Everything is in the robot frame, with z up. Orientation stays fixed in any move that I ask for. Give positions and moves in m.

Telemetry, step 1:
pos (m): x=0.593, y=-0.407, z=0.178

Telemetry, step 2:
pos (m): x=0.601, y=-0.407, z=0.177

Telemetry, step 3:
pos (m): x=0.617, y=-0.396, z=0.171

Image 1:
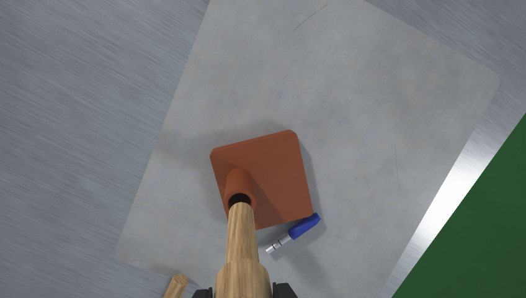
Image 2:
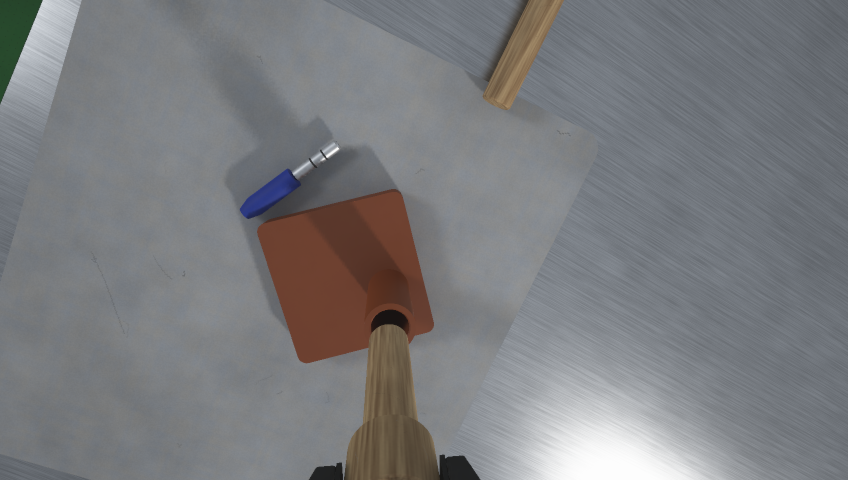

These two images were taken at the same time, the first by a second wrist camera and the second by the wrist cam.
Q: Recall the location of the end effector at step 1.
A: x=0.593, y=-0.407, z=0.178
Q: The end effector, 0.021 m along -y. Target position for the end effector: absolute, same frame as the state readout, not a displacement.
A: x=0.617, y=-0.417, z=0.171
